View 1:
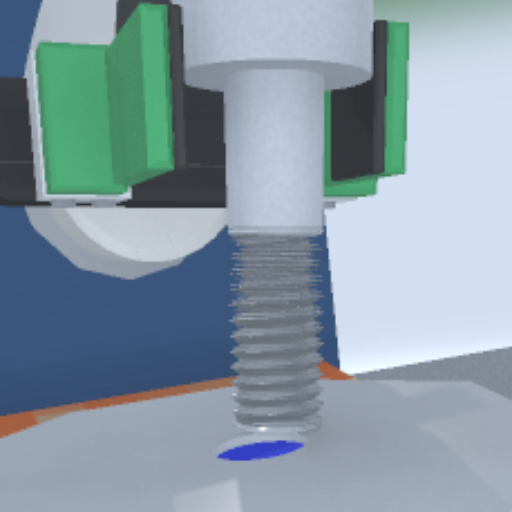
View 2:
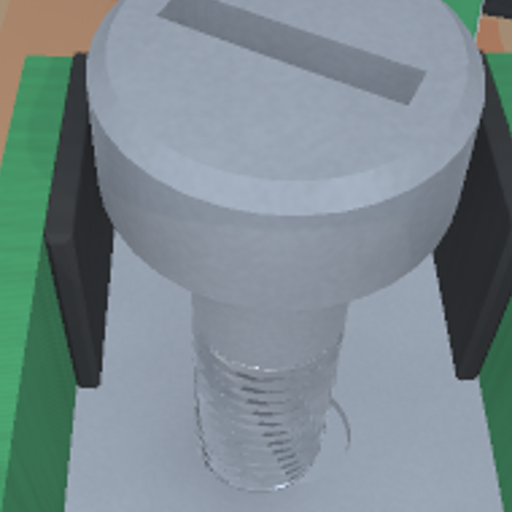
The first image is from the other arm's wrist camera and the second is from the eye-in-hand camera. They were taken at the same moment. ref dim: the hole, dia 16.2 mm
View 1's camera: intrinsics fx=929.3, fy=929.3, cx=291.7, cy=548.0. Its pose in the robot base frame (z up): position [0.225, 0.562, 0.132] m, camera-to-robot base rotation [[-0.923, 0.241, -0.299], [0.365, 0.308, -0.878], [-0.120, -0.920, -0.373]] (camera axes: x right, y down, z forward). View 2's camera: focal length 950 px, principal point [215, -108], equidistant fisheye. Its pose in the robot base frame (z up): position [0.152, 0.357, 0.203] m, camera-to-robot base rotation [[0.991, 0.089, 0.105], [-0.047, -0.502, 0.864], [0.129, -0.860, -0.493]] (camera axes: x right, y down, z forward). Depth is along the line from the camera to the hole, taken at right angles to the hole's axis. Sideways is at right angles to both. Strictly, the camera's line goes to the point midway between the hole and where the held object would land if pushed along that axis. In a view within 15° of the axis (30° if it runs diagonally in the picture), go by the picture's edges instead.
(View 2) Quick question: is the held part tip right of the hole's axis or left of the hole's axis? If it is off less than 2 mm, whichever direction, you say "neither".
Left

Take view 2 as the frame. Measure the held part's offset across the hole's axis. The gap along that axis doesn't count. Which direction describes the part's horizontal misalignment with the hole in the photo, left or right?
Left

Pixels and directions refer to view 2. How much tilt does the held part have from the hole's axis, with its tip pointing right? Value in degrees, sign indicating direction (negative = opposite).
+6

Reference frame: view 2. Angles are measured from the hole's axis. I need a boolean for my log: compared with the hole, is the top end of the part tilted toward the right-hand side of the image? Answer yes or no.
no

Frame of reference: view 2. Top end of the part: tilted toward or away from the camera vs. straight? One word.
toward

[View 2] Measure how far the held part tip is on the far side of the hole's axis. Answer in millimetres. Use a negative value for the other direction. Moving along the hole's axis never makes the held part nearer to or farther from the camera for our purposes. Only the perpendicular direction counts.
-4.0

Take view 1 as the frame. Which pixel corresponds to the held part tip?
[277, 427]

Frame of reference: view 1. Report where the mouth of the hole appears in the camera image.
[259, 445]

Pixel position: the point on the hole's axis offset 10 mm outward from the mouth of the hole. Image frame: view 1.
[251, 387]

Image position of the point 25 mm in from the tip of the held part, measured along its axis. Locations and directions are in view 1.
[276, 276]

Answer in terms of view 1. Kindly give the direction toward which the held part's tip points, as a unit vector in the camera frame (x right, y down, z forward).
[0.01, 0.95, 0.31]

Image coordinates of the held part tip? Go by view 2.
[258, 439]

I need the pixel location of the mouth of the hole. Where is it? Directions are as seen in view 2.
[289, 429]

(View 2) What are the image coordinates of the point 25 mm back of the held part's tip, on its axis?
[266, 341]

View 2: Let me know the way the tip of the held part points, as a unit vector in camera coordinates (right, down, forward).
[0.00, 0.85, 0.52]

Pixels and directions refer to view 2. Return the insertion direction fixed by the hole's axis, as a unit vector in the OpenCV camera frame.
[-0.13, 0.86, 0.49]

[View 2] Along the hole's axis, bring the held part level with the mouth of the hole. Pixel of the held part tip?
[256, 445]

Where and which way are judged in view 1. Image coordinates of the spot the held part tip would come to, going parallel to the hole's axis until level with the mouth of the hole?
[279, 437]

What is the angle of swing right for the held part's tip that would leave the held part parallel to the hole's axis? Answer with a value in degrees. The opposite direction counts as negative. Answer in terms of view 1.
+7

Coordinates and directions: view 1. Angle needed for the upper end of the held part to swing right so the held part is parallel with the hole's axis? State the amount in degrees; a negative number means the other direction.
-7
